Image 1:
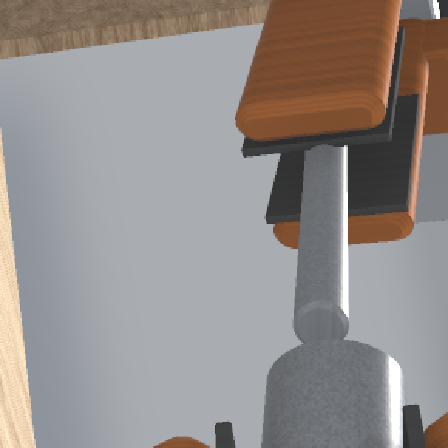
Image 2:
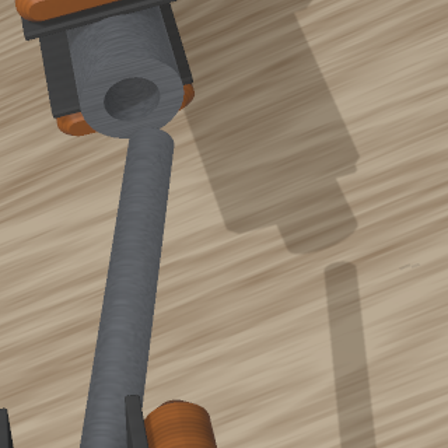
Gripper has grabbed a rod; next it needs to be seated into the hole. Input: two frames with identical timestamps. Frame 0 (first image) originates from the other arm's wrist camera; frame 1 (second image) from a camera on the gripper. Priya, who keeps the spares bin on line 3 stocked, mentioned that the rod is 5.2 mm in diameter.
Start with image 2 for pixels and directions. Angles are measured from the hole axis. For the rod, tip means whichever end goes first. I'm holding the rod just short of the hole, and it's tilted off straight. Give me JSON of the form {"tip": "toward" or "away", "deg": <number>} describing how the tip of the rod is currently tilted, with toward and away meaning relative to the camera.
{"tip": "toward", "deg": 2}
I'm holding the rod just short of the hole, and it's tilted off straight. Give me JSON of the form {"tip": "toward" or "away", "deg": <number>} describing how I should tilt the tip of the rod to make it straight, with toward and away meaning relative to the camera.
{"tip": "away", "deg": 2}
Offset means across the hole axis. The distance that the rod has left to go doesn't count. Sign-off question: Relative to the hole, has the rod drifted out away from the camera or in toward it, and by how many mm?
Out away from the camera, 1.5 mm
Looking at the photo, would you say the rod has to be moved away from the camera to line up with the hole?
No
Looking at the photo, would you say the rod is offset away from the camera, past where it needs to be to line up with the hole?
Yes
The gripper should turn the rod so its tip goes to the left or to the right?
So the tip goes to the left.
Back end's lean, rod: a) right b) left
b
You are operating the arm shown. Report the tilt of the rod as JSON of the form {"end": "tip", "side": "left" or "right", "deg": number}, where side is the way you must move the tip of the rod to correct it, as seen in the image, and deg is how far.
{"end": "tip", "side": "left", "deg": 16}
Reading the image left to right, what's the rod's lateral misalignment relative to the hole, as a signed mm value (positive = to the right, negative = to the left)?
+1.1 mm
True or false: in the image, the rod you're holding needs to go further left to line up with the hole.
True
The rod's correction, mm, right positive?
-1.1 mm
